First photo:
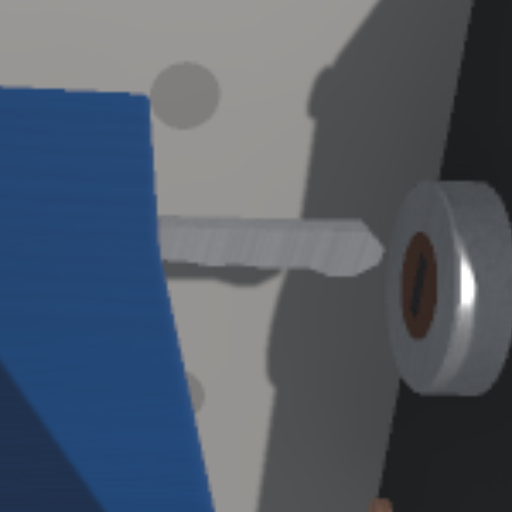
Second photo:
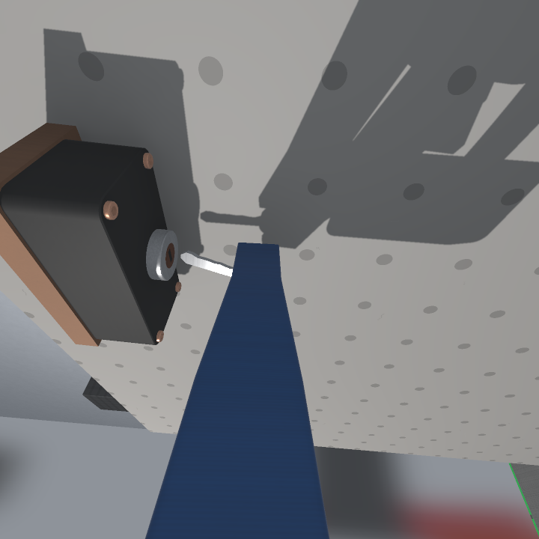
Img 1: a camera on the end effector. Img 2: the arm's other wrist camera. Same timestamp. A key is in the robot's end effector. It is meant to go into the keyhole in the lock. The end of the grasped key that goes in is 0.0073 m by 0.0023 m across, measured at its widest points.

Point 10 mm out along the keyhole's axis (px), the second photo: (189, 257)
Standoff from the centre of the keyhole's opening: 4 mm
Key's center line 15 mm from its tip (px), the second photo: (208, 262)
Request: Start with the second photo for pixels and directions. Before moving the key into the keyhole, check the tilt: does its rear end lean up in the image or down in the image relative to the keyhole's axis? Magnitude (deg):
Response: 10 deg down
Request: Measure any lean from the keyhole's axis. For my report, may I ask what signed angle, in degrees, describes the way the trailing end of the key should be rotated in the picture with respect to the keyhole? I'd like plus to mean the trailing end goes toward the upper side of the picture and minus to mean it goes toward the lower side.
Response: +10°
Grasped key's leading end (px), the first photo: (378, 250)
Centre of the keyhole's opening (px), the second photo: (170, 255)
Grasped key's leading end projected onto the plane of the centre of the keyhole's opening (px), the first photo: (413, 252)
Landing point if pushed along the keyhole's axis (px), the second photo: (173, 254)
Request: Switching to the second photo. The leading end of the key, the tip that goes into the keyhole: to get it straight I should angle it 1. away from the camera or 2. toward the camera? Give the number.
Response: 2
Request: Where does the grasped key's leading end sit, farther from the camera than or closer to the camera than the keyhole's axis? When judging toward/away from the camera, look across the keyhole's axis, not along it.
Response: Farther
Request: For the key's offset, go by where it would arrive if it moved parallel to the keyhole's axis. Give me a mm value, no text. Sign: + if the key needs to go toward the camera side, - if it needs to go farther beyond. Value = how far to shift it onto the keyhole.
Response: 5
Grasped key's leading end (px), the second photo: (181, 255)
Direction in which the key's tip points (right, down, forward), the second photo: [-0.96, -0.28, 0.07]
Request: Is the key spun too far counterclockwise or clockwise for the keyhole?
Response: Clockwise
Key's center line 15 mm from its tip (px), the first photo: (266, 248)
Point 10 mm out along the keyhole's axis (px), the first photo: (338, 282)
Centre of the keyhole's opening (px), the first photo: (418, 286)
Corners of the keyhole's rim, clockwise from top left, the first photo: (420, 251), (427, 262), (416, 320), (409, 309)
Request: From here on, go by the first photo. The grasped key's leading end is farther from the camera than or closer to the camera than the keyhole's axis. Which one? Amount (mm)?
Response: 2 mm farther
